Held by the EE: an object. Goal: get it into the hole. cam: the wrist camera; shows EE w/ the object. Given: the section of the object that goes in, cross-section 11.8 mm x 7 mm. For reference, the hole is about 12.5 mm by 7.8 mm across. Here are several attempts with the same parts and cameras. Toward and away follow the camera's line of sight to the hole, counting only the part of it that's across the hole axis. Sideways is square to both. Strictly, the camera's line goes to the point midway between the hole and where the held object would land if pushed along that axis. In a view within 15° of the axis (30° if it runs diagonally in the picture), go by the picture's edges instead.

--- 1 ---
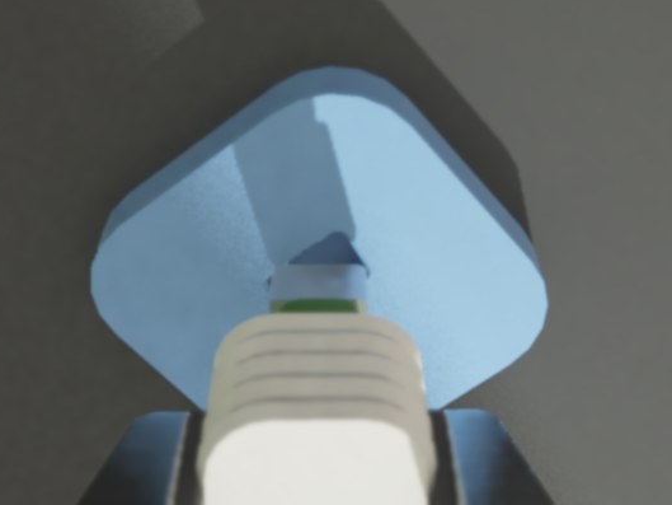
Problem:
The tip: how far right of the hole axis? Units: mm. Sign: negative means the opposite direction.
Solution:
0
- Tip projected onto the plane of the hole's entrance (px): (319, 276)
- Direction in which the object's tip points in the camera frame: [-0.05, -0.30, 0.95]

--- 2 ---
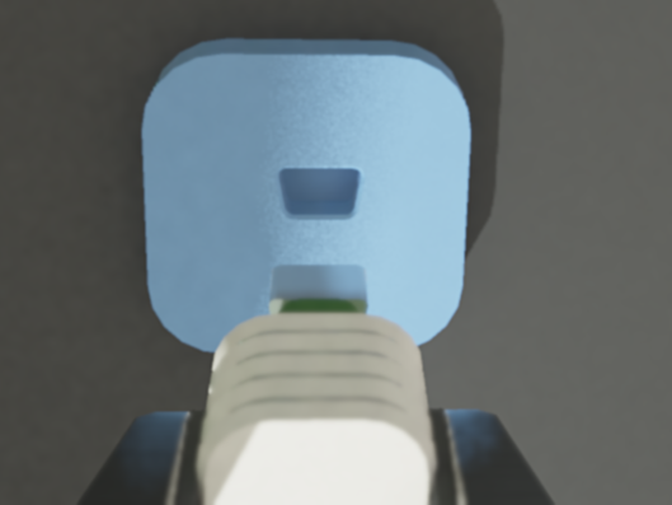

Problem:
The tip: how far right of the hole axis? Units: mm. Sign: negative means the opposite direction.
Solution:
0
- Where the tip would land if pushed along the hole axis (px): (319, 193)
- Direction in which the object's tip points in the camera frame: [-0.05, -0.30, 0.95]

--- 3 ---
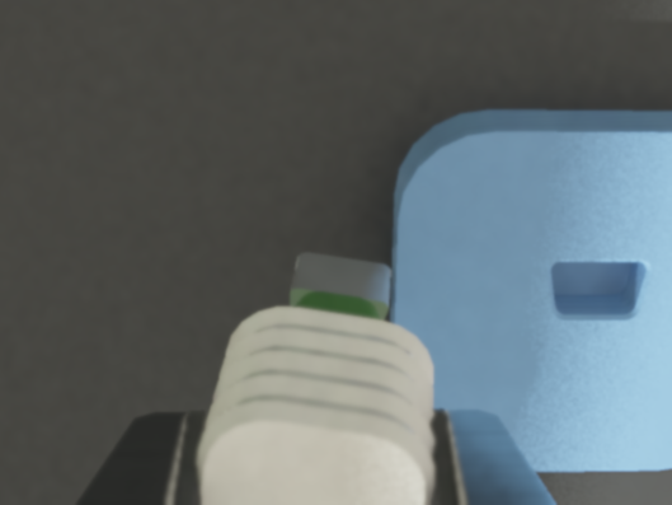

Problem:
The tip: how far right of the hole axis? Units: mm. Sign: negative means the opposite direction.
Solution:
-32
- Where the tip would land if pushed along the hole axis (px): (341, 278)
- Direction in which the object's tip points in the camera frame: [0.03, -0.33, 0.94]

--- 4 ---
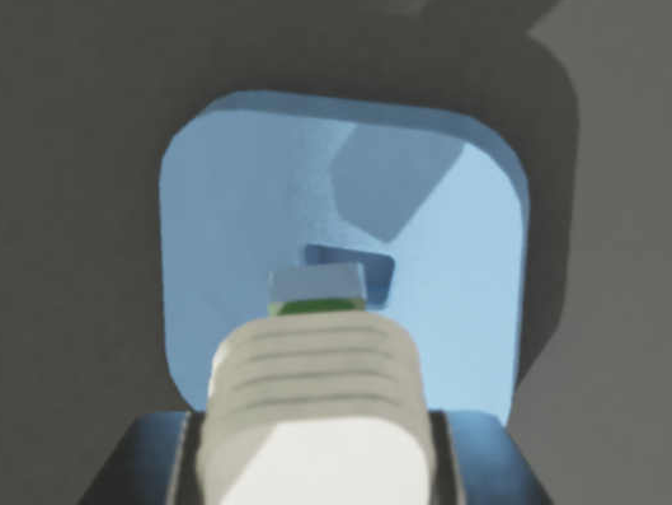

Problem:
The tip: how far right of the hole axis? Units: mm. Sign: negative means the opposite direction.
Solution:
-3
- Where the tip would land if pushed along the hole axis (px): (331, 266)
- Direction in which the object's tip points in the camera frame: [-0.05, -0.30, 0.95]

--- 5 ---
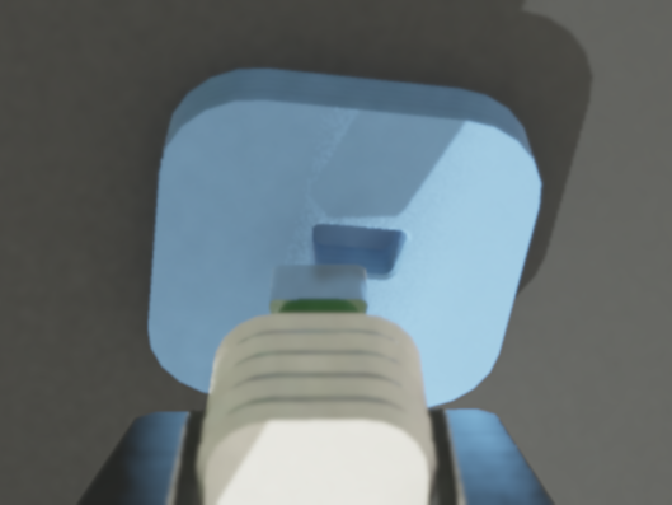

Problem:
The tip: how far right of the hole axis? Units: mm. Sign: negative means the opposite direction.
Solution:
-5
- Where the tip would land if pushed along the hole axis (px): (318, 257)
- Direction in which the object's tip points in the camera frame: [-0.05, -0.30, 0.95]

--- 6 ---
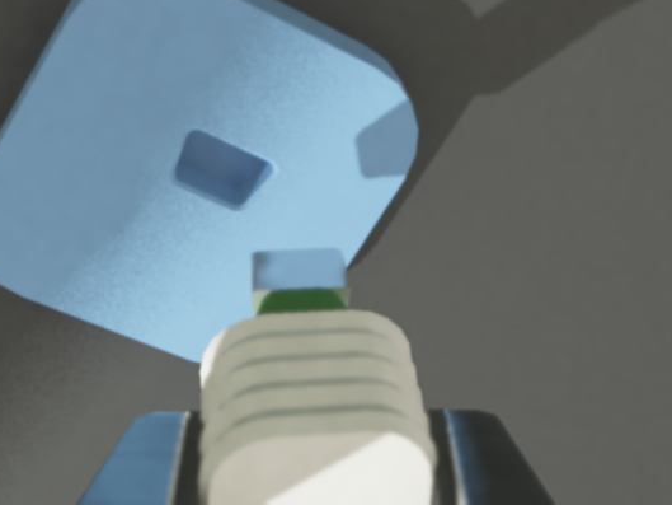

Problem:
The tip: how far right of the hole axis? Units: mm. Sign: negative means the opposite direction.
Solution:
8
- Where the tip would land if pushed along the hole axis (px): (287, 228)
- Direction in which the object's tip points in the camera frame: [-0.14, -0.38, 0.91]

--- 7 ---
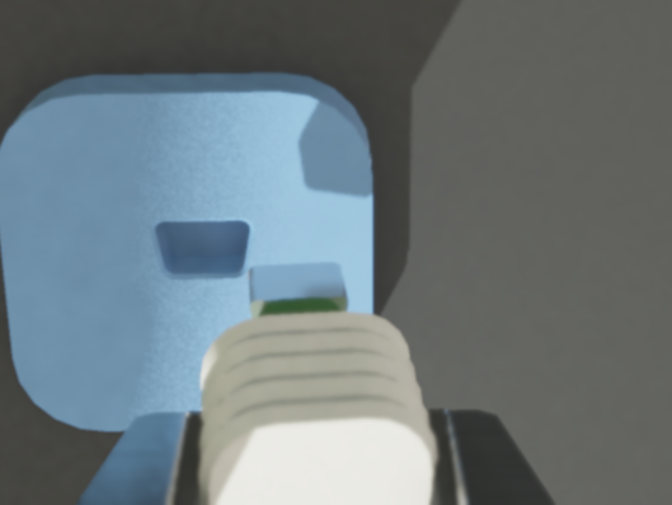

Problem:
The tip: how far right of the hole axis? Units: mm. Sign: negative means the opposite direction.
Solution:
12
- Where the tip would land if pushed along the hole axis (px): (296, 257)
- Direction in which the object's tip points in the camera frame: [-0.15, -0.30, 0.94]

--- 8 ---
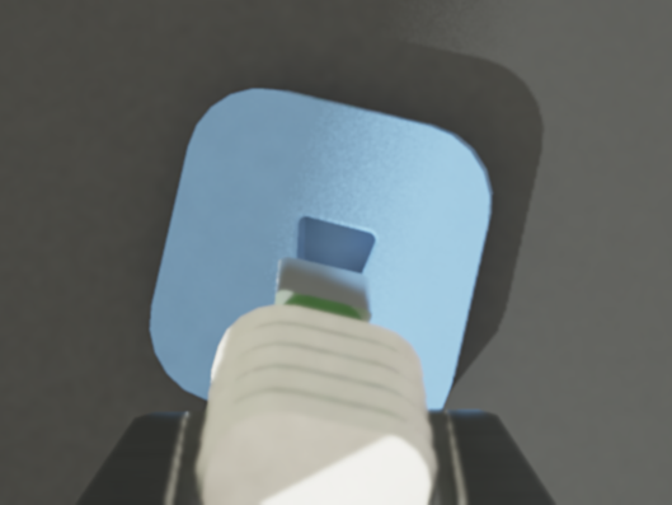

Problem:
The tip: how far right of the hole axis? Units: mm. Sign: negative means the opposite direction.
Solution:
5
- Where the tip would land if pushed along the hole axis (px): (361, 255)
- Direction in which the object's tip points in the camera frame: [-0.05, -0.30, 0.95]
